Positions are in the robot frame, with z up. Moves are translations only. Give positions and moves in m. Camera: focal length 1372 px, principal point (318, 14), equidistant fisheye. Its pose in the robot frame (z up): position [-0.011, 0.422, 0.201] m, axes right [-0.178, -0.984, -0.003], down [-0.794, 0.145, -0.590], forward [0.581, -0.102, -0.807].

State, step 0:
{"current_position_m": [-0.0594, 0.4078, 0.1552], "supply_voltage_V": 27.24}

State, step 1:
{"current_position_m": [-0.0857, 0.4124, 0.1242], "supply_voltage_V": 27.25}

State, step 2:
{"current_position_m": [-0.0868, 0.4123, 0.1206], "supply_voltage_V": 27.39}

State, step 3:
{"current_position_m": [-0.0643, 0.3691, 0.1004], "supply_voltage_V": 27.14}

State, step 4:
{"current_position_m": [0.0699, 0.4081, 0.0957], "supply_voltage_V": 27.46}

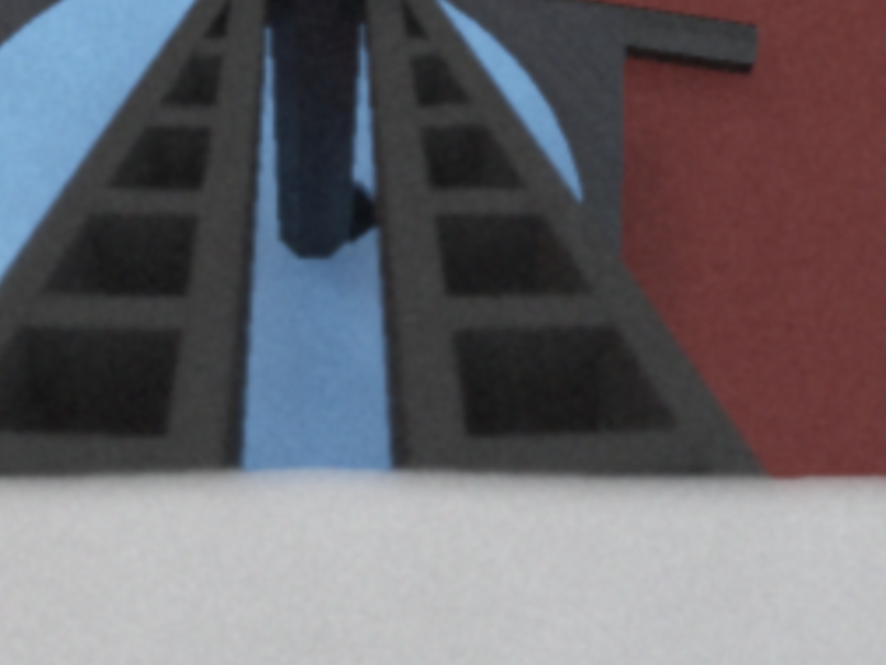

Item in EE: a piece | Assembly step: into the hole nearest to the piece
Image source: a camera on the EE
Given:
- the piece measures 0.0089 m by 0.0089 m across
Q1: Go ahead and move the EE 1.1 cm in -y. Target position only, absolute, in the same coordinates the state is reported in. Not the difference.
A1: [0.0699, 0.3971, 0.0957]
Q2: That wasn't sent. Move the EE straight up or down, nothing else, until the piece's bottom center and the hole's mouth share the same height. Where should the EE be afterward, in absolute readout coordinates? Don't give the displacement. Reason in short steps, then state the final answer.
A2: Now at [0.0699, 0.4081, 0.0957]
Move by [0.0000, 0.0000, -0.0018]
x: 0.0699 + 0.0000 = 0.0699
y: 0.4081 + 0.0000 = 0.4081
z: 0.0957 - 0.0018 = 0.0939
Final answer: [0.0699, 0.4081, 0.0939]
